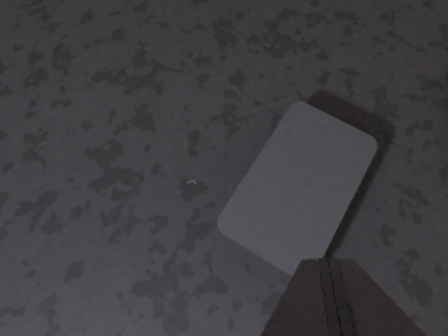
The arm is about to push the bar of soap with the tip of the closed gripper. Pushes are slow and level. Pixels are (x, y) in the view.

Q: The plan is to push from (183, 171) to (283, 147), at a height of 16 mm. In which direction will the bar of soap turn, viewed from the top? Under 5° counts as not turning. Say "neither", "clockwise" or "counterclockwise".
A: clockwise

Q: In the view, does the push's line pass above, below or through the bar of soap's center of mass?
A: Above it

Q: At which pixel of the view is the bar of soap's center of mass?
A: (300, 189)
